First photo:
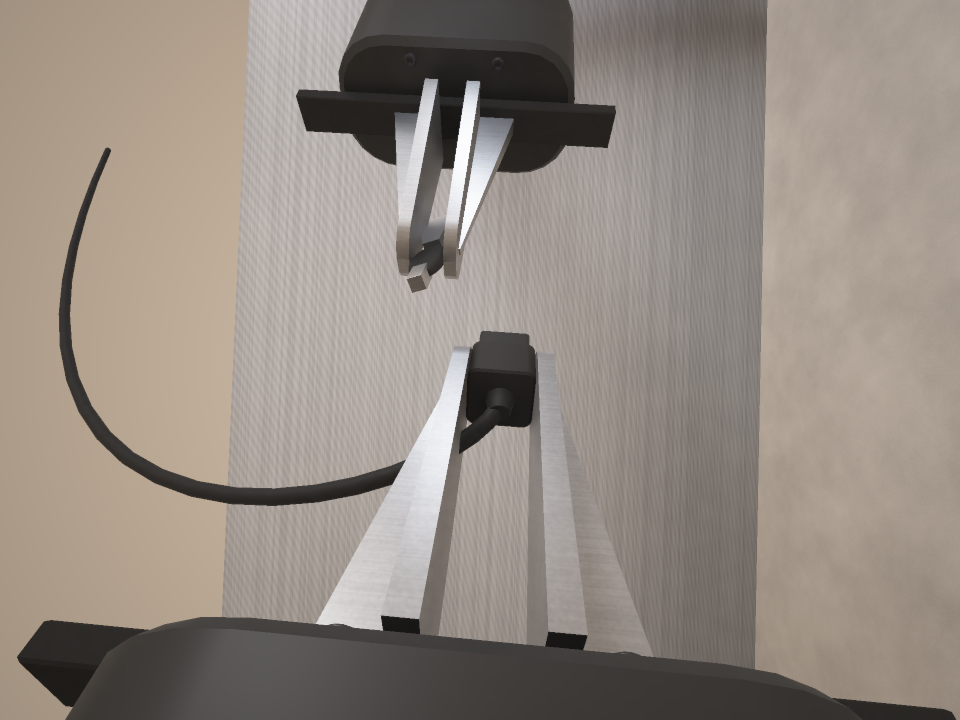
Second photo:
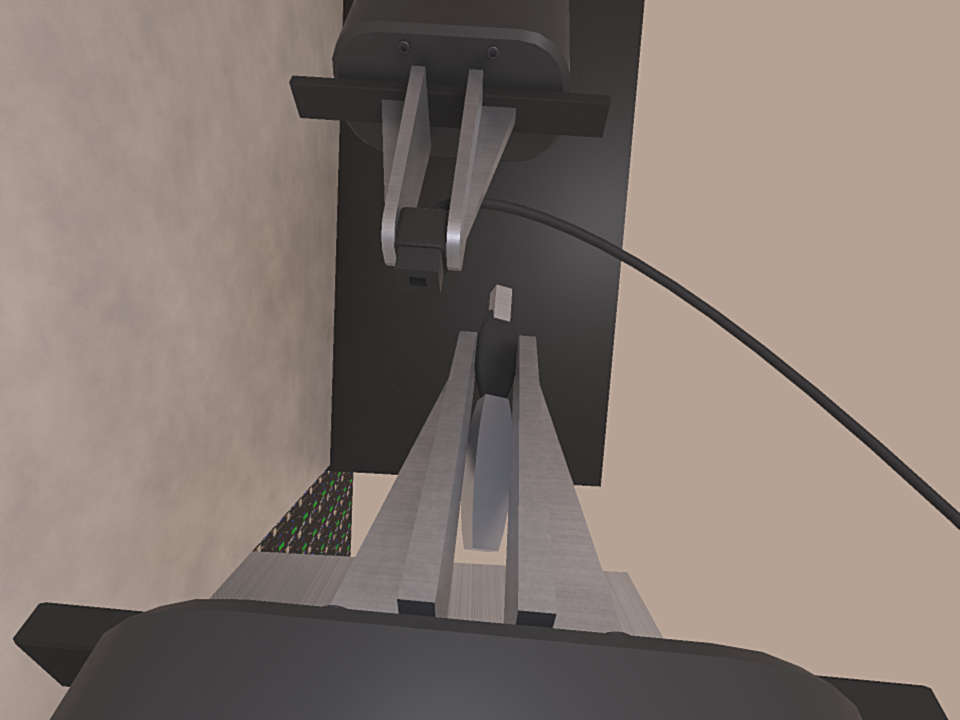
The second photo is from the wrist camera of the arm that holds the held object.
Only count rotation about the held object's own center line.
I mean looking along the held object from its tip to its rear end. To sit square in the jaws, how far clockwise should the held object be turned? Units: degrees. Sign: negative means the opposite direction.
20

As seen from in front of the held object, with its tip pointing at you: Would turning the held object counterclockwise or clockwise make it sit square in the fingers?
Clockwise

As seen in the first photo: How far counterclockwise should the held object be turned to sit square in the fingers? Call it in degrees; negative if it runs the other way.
-20
